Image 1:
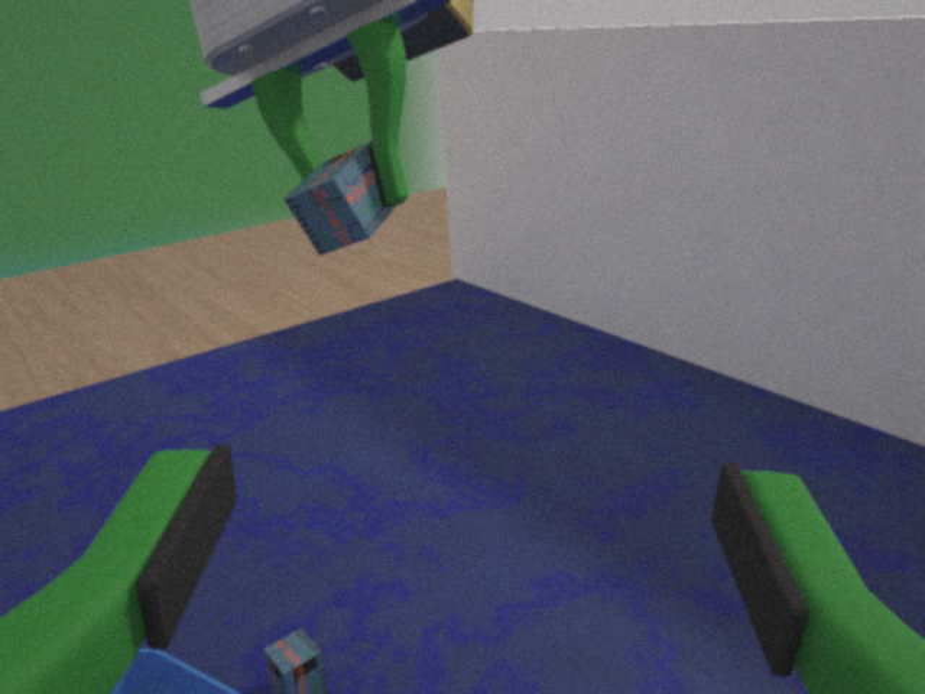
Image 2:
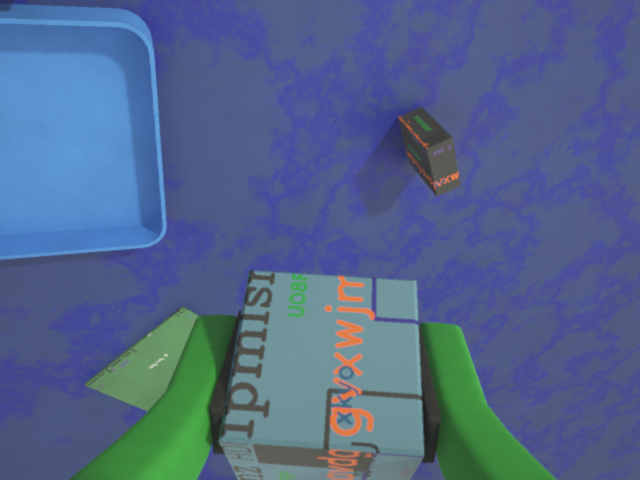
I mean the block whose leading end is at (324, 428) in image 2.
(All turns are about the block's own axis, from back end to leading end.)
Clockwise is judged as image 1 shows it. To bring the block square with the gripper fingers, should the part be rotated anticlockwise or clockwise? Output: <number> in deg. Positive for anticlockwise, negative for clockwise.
-2
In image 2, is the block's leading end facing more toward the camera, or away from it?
away
